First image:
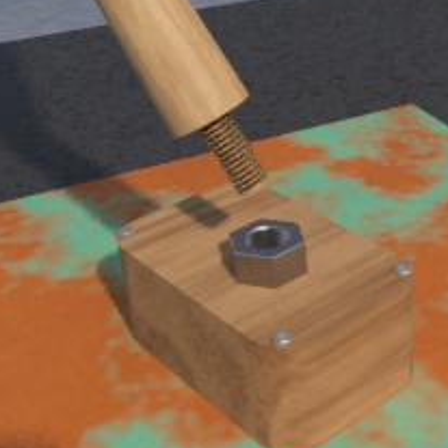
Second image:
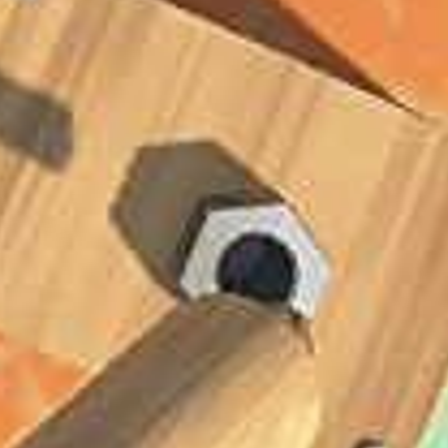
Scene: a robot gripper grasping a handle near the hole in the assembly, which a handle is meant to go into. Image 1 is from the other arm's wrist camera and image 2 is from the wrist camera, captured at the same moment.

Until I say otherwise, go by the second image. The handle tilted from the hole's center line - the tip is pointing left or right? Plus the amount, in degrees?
right, 29°
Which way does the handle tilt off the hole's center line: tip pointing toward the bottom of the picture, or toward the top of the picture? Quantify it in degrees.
up, 1°
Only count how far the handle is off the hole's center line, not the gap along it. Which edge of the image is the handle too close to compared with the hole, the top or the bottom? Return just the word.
bottom
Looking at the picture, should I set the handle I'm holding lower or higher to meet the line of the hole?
higher
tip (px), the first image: (254, 186)
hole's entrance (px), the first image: (266, 237)
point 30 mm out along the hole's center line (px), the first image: (258, 141)
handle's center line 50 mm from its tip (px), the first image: (155, 24)
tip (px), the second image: (282, 338)
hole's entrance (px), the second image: (257, 275)
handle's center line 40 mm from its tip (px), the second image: (182, 431)
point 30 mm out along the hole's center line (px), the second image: (303, 331)
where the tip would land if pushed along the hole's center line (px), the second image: (256, 304)
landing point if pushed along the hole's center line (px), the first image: (259, 243)
